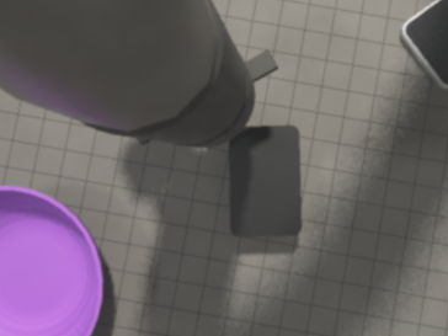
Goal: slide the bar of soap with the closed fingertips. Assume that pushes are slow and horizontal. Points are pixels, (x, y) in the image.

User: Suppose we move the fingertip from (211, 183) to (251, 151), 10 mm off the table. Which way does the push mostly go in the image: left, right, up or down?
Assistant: right

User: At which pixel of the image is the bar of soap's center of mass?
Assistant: (266, 179)

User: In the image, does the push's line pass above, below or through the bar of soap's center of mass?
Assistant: Above it

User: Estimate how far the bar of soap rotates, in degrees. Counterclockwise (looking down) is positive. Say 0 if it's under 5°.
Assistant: -29
